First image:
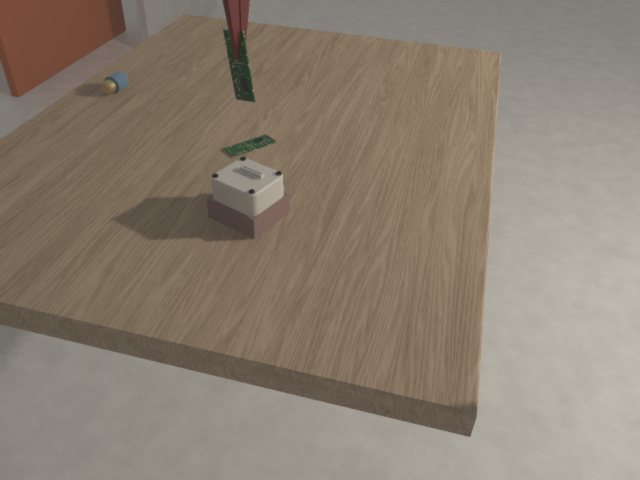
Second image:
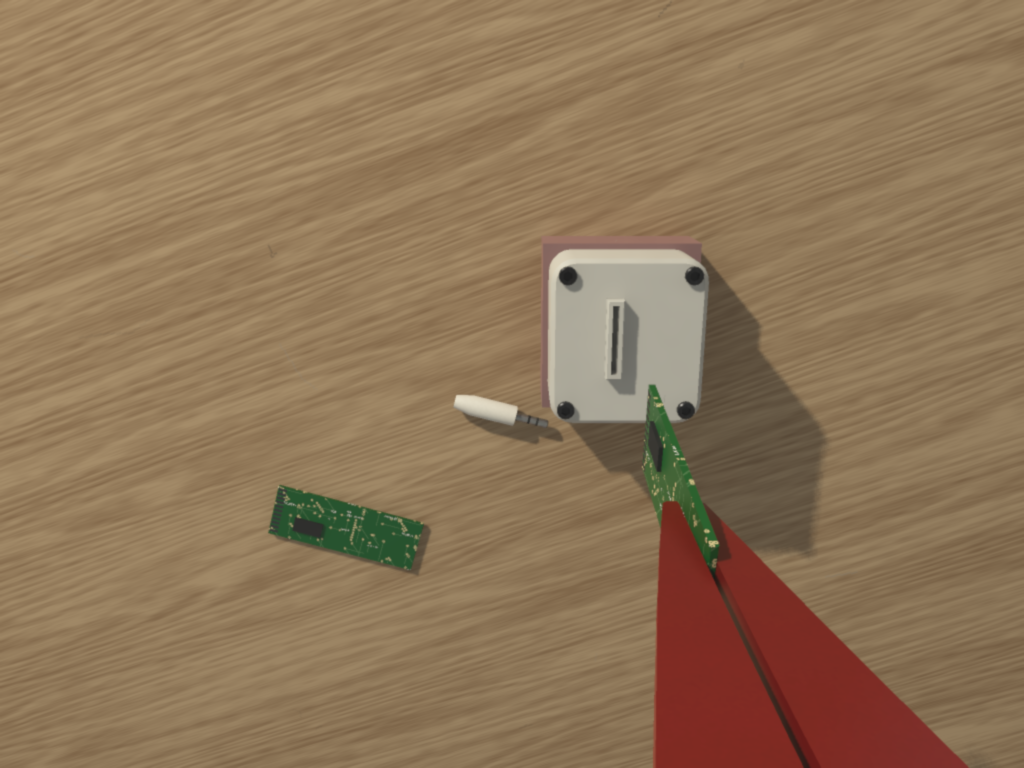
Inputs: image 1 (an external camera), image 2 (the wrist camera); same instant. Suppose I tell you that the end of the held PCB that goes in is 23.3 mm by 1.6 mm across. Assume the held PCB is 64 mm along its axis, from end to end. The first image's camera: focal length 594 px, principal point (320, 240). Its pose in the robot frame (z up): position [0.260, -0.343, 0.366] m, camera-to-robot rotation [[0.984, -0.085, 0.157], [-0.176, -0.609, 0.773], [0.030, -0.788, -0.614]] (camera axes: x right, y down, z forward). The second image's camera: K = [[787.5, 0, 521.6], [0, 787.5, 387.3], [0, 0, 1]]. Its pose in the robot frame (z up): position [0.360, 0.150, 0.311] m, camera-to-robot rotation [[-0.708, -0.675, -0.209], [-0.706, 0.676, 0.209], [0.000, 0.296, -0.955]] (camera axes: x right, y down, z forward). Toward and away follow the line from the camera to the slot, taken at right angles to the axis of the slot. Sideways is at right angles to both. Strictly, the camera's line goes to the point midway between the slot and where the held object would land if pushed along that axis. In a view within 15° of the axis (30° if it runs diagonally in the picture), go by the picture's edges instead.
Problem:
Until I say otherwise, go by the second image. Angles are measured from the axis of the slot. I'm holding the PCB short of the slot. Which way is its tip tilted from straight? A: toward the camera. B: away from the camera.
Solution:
A
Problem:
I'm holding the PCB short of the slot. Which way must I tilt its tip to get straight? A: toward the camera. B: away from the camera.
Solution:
B
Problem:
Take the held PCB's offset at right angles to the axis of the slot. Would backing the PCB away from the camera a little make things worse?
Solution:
Yes
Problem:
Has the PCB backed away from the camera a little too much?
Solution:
Yes
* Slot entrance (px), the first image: (252, 170)
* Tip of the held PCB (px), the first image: (245, 100)
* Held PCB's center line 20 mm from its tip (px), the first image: (242, 79)
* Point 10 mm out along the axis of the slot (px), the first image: (251, 161)
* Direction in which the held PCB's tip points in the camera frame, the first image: [0.10, 0.83, 0.56]
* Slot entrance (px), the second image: (615, 341)
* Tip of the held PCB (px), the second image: (648, 426)
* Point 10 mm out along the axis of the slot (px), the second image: (618, 348)
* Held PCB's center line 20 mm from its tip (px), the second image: (662, 468)
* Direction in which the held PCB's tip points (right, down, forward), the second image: [-0.02, -0.43, 0.90]
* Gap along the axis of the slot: 74 mm
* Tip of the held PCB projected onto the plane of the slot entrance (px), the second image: (614, 351)
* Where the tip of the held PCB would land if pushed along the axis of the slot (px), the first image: (249, 168)
